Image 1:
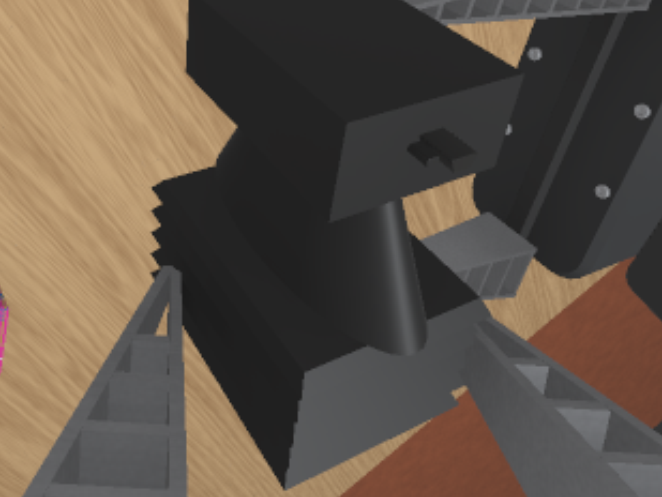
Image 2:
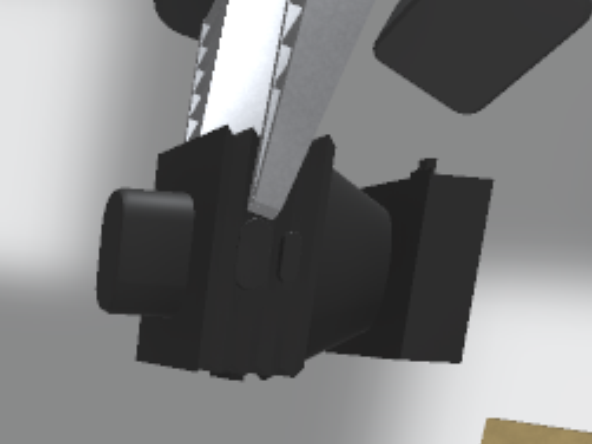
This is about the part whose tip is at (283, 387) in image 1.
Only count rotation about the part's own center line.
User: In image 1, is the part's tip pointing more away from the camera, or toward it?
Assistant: Away

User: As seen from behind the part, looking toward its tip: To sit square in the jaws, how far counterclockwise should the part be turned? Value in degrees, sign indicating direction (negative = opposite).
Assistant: -27

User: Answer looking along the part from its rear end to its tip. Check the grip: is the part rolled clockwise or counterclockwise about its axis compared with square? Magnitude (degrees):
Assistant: Counterclockwise, 27°

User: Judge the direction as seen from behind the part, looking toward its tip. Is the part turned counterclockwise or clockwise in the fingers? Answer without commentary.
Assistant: Counterclockwise

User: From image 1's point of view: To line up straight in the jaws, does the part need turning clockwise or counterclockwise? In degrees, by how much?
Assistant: Clockwise, 27°
